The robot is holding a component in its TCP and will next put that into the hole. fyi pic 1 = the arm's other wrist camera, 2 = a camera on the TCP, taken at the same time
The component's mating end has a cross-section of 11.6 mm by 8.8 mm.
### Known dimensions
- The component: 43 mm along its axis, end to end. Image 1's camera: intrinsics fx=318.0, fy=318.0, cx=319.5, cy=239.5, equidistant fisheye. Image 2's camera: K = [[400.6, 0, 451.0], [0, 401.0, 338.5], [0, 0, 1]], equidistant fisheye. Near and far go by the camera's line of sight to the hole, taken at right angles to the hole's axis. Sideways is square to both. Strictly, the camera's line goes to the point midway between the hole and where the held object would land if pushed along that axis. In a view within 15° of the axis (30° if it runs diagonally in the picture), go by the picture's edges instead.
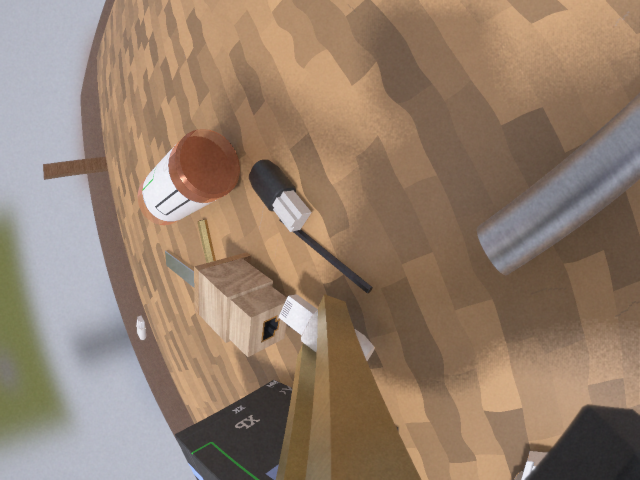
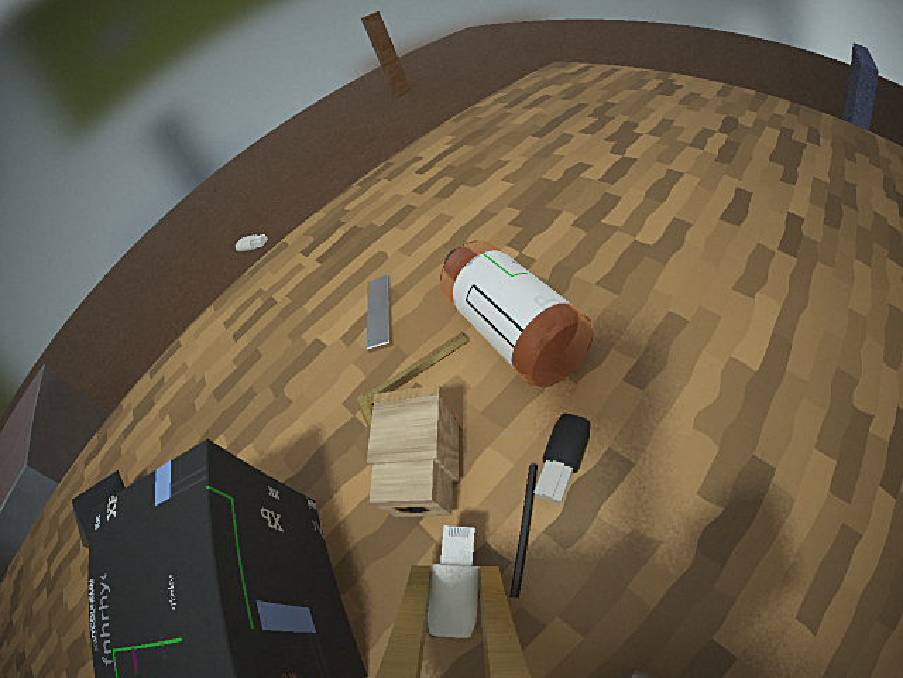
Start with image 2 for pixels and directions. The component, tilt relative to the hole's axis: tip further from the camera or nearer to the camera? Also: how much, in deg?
nearer, 6°
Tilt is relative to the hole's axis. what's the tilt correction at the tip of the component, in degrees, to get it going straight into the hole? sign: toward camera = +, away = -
-6°
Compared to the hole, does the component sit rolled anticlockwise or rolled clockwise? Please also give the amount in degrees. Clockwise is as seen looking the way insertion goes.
clockwise, 17°
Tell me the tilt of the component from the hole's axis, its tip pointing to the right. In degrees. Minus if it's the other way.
4
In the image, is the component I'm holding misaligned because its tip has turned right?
Yes
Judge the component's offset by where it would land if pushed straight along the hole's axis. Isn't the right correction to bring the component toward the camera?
No
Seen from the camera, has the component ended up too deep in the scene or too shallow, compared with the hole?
Too shallow
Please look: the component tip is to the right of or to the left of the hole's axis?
right
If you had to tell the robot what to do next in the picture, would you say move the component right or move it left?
I'd say move it left.
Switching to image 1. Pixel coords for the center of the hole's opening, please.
(269, 329)
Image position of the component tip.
(287, 305)
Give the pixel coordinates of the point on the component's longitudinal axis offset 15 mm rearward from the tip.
(312, 324)
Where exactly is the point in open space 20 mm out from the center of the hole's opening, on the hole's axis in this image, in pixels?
(297, 352)
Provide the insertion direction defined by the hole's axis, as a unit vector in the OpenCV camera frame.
[-0.74, -0.39, 0.55]
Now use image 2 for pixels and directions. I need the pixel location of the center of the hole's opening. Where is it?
(412, 509)
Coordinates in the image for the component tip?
(459, 527)
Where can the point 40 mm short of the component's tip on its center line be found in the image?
(450, 628)
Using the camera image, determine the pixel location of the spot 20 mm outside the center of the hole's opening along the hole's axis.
(409, 557)
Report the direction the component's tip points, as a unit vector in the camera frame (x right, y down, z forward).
[0.08, -0.84, 0.54]
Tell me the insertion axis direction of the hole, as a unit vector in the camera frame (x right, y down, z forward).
[0.01, -0.78, 0.62]
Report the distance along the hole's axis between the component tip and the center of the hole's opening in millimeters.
8.0 mm
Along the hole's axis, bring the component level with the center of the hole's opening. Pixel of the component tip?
(459, 508)
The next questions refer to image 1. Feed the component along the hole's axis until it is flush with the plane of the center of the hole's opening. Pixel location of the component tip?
(275, 296)
